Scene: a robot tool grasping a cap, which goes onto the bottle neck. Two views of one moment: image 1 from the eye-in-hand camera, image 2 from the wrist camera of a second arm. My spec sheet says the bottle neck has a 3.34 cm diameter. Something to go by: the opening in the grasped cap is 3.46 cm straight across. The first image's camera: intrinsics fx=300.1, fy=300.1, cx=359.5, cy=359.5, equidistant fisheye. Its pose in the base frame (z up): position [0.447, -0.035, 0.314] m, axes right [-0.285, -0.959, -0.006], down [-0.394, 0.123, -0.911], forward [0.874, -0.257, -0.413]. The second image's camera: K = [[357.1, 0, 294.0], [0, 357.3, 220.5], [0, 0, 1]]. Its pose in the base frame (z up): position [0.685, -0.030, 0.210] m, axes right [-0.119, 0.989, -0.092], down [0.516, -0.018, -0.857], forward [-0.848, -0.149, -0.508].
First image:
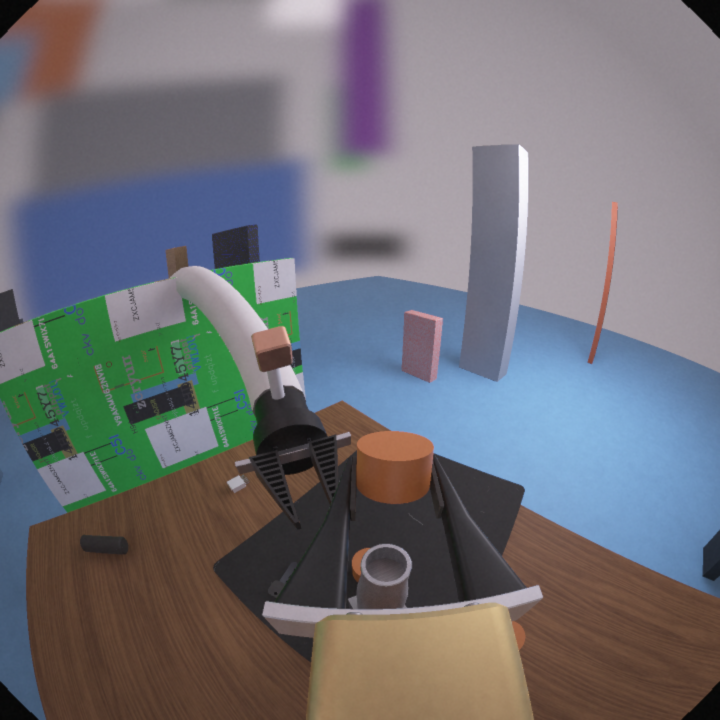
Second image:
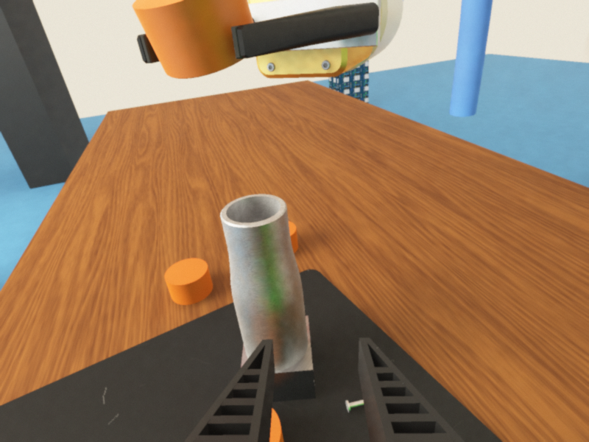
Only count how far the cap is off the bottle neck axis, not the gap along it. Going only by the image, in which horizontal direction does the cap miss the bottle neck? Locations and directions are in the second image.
Leftward
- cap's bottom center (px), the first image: (392, 484)
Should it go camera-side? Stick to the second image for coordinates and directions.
No.
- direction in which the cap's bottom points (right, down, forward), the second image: [0.23, 0.67, 0.71]
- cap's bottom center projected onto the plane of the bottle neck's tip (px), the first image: (385, 551)
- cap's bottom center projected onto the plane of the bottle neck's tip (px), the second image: (243, 218)
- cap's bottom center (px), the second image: (211, 54)
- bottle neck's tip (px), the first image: (386, 563)
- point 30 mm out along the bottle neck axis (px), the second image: (243, 151)
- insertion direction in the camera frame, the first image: [0.01, 0.91, 0.41]
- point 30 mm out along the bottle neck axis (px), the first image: (389, 541)
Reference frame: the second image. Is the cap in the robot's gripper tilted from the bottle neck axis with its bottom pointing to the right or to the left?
right
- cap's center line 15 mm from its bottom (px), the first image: (394, 458)
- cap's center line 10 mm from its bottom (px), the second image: (200, 26)
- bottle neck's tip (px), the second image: (253, 208)
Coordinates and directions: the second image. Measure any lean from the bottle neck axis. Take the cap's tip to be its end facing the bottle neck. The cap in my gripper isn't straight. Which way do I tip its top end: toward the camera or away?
Away from the camera.
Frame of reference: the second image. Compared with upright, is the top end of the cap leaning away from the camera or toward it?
toward
